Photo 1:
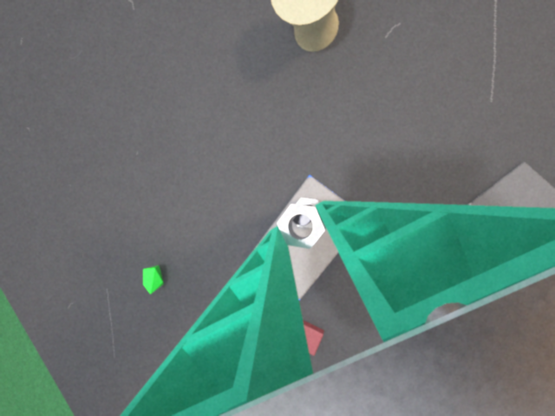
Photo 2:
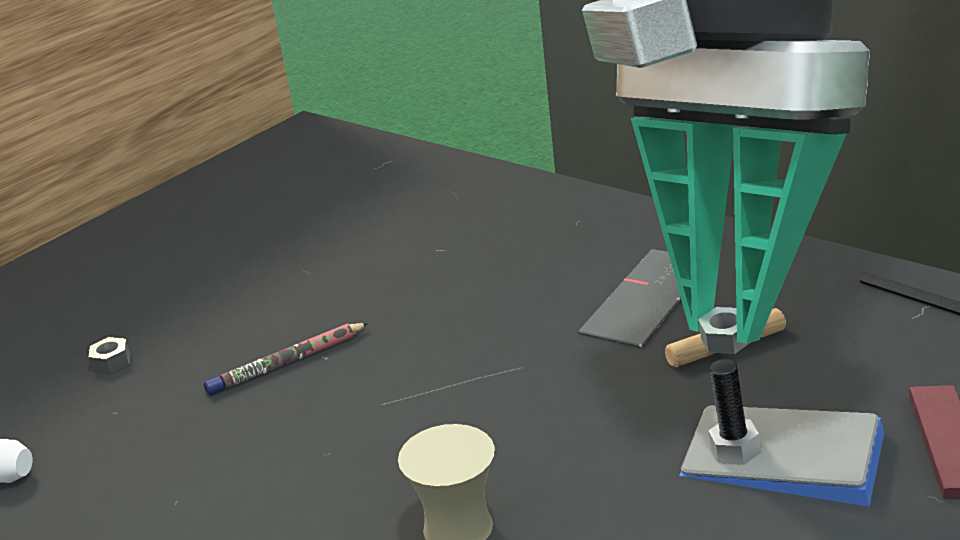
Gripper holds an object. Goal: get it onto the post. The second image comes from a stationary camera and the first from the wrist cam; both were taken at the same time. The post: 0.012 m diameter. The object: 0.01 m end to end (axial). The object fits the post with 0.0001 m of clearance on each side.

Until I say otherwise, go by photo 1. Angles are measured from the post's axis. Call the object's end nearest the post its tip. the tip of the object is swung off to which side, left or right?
right
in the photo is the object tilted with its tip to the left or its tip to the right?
right
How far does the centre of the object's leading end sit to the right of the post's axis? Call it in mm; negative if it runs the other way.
3
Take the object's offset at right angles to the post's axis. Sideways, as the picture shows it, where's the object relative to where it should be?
Too far right
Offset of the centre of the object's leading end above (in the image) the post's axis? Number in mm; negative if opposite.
-4
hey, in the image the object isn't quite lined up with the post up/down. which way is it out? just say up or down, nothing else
down
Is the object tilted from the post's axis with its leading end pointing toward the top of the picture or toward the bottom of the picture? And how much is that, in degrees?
0 degrees
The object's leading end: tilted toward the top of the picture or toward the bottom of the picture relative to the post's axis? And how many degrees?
0 degrees
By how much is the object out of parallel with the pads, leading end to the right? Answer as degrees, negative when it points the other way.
6
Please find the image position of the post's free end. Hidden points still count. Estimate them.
[301, 215]
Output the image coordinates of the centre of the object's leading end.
[304, 224]
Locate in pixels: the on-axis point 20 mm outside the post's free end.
[296, 217]
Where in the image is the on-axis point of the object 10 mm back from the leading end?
[300, 226]
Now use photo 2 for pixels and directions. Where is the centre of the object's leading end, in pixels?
[726, 340]
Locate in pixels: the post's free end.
[723, 366]
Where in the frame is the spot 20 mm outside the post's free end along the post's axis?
[716, 326]
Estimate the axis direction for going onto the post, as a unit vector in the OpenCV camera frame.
[0.22, 0.87, 0.45]
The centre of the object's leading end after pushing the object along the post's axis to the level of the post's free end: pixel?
[729, 360]
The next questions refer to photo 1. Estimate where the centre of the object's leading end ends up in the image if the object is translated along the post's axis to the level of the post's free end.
[306, 223]
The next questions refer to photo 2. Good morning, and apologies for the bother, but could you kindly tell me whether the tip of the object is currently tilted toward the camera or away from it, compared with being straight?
Away
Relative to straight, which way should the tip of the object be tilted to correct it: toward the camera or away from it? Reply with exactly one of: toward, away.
toward
